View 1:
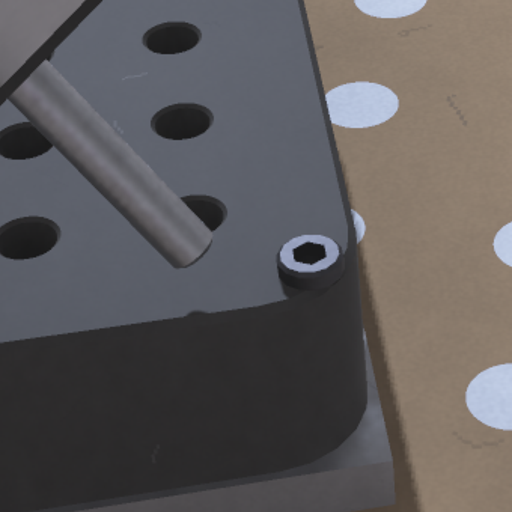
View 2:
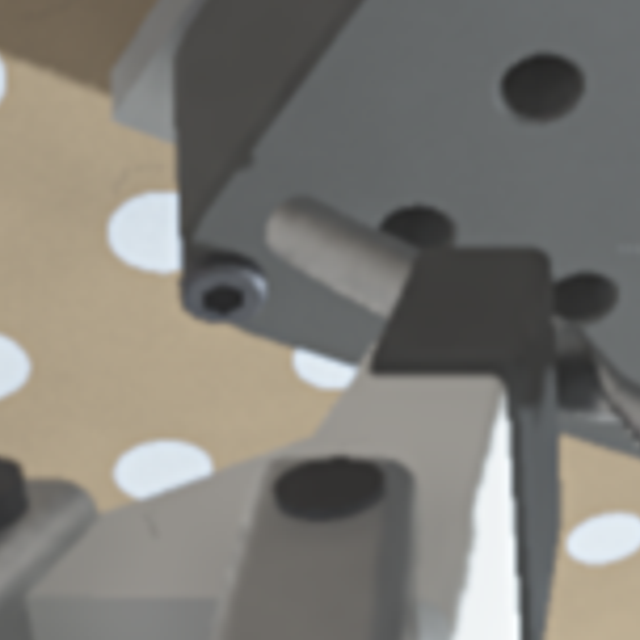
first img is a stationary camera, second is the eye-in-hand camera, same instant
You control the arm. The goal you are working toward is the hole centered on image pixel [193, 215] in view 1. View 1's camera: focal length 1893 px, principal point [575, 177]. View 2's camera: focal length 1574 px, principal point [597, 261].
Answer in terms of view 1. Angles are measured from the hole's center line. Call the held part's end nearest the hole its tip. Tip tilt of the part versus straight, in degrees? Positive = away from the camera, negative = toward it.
-15°

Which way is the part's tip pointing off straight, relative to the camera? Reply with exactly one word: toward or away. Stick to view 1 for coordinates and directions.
toward

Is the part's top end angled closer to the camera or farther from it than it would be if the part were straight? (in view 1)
It's angled farther from the camera.

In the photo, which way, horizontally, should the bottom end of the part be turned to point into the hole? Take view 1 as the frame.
Left

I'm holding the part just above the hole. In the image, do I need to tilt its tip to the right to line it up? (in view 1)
No

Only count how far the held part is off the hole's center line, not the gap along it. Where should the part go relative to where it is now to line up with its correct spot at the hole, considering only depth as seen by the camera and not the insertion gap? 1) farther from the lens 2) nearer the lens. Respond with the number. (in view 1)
1

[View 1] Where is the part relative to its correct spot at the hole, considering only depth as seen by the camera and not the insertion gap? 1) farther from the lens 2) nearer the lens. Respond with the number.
2

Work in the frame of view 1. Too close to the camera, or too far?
Too close.
